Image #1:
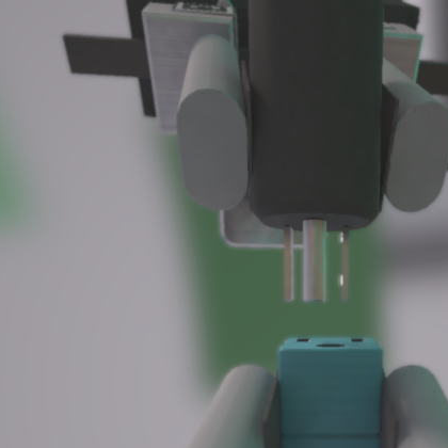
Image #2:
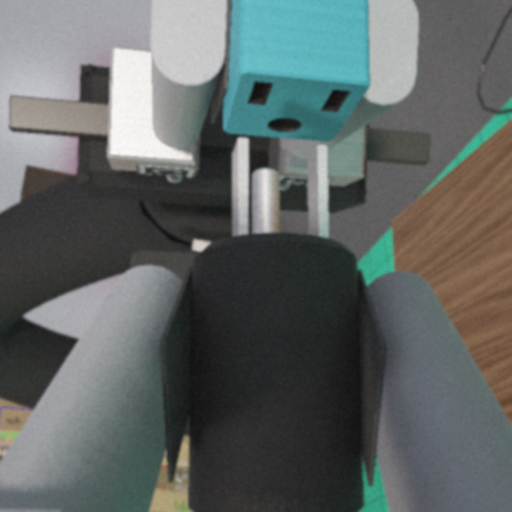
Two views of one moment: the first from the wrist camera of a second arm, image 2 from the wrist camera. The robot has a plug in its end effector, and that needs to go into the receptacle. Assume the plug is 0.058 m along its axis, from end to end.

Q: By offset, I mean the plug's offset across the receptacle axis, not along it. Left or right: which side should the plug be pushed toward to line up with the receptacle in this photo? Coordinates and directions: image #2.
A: right
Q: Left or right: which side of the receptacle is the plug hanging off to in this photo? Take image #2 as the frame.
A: left
